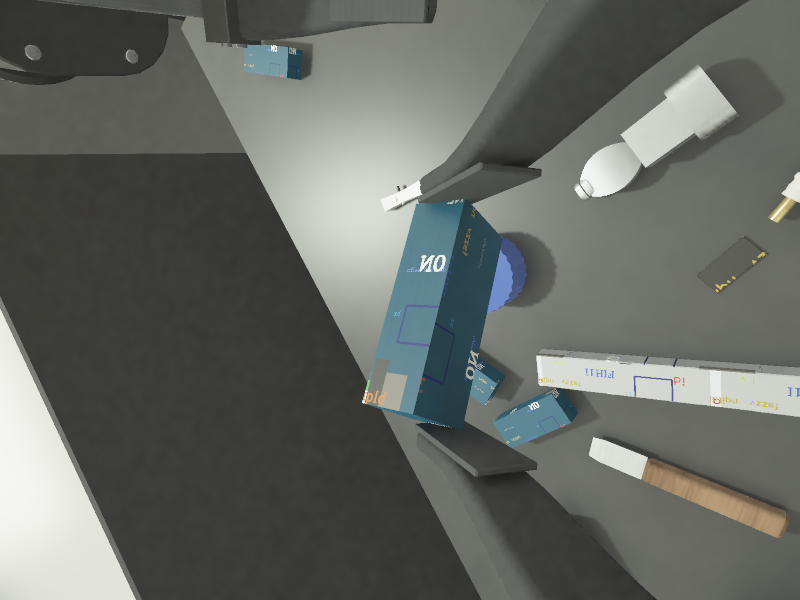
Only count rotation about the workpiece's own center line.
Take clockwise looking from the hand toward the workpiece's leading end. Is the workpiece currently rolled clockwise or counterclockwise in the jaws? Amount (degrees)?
clockwise, 21°
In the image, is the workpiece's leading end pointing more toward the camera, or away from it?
away
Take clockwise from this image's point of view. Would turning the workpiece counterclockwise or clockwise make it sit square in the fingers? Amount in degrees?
counterclockwise, 21°
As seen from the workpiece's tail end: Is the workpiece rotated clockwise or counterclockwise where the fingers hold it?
clockwise
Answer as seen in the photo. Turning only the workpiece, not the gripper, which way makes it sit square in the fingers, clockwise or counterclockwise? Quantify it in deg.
counterclockwise, 21°
